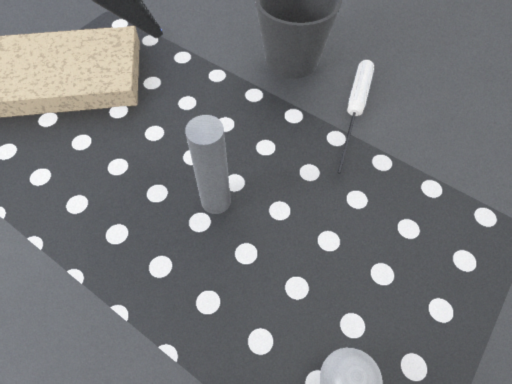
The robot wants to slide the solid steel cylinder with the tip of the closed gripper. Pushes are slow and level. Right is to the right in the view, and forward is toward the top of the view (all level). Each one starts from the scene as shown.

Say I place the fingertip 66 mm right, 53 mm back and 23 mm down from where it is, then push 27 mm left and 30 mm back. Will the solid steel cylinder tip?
Yes

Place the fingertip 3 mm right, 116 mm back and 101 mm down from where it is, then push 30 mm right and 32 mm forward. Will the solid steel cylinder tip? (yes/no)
no
